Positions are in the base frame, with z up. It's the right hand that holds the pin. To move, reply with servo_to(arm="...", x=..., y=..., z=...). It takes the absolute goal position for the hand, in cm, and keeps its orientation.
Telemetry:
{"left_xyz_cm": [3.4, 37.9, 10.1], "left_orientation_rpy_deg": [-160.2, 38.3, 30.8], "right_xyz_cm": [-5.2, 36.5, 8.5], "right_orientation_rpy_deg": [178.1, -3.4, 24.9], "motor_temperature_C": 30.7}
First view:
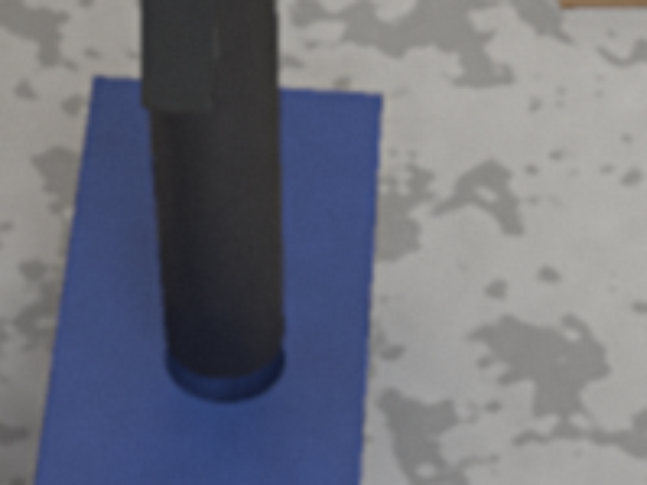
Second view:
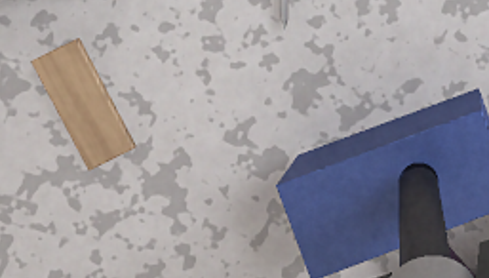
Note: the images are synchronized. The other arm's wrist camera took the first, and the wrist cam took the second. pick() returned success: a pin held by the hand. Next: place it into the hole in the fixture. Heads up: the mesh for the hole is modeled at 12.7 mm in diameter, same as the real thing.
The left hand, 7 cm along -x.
servo_to(arm="left", x=-3.6, y=37.9, z=10.1)
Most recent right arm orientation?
[178.1, -3.4, 24.9]
